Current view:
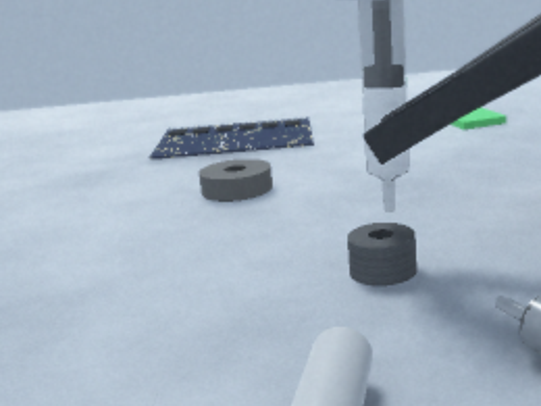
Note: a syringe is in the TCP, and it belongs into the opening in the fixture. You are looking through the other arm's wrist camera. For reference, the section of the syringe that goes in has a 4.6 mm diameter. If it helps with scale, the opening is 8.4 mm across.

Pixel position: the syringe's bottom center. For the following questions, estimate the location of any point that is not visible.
[389, 210]

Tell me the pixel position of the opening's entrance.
[381, 234]

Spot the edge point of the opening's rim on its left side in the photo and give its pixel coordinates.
[368, 234]

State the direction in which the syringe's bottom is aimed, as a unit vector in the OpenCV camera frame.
[0.04, 0.97, 0.25]

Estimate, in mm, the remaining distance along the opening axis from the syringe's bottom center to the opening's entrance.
5.1 mm

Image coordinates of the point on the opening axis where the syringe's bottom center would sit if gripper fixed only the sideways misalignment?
[380, 219]

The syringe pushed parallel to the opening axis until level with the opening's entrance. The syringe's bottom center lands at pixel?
[390, 225]

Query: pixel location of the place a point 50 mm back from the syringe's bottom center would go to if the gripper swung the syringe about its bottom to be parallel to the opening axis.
[381, 59]

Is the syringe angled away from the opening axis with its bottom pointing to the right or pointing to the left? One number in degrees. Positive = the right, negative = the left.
-1

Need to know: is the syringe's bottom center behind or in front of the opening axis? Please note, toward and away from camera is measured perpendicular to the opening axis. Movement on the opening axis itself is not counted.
behind

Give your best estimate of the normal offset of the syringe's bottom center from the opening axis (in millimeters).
8.1 mm
